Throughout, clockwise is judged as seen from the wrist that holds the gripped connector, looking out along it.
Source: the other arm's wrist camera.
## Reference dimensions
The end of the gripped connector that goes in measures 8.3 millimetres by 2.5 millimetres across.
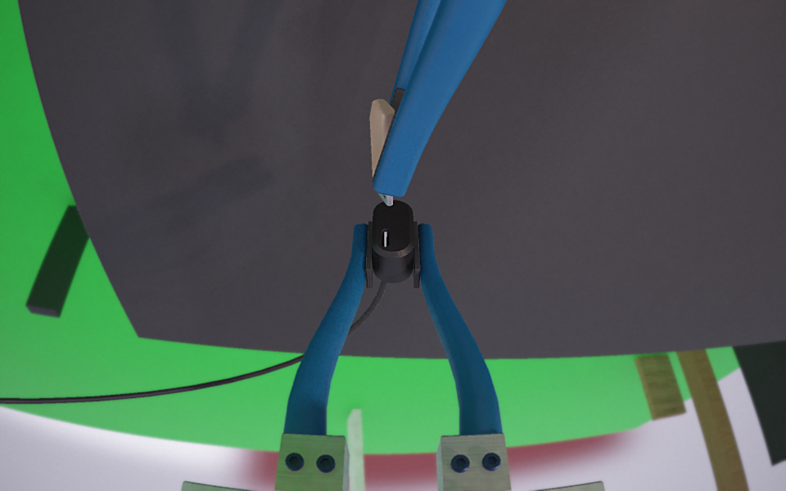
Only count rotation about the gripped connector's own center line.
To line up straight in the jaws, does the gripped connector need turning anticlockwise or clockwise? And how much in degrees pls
clockwise, 31 degrees
